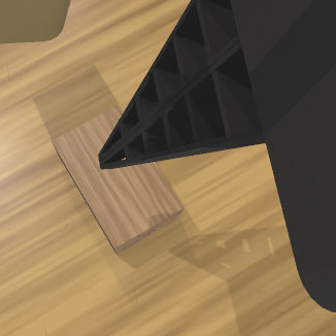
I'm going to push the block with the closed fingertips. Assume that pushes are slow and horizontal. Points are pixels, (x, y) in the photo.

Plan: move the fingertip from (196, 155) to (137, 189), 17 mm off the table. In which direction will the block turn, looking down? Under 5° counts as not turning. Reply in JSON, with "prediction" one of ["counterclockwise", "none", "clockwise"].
{"prediction": "clockwise"}
